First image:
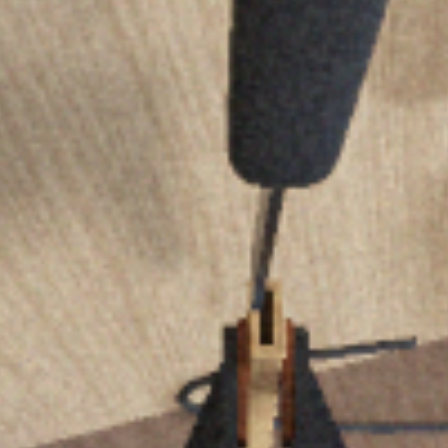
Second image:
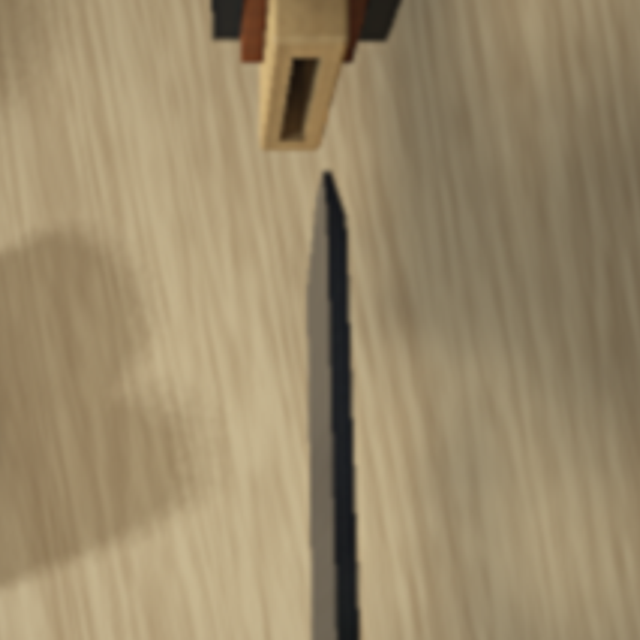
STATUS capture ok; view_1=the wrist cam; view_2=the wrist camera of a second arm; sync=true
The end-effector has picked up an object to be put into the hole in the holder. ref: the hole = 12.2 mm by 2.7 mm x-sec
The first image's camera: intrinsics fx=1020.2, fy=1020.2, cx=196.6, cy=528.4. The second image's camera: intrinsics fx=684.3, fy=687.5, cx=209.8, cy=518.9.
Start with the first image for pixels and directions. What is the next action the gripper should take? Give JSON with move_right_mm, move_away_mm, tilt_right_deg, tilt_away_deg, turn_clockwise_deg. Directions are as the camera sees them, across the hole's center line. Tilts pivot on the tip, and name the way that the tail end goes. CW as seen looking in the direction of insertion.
{"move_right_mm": 2.8, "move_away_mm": -1.2, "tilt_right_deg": -2, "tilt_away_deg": 10, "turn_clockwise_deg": -1}
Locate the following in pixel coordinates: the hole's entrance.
(266, 316)
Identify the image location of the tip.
(254, 292)
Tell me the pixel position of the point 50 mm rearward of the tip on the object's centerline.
(271, 190)
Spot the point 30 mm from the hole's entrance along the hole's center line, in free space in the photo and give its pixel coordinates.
(274, 237)
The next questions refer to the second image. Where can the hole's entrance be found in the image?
(298, 103)
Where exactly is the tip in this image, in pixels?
(323, 185)
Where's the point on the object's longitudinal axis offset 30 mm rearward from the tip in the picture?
(330, 477)
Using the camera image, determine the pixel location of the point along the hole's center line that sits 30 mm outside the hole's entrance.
(298, 410)
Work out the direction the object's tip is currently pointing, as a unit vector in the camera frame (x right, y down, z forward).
[0.02, -0.97, 0.25]
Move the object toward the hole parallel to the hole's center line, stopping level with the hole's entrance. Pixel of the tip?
(323, 113)
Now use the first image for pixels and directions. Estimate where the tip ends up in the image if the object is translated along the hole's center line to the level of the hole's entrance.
(252, 309)
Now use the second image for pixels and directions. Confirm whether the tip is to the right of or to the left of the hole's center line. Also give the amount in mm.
Right, 2 mm
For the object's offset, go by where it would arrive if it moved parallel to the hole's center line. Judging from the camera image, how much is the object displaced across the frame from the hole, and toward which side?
2 mm toward the right
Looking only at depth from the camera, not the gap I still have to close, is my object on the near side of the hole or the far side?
It's on the far side.
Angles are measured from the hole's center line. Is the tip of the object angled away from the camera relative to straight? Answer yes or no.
yes
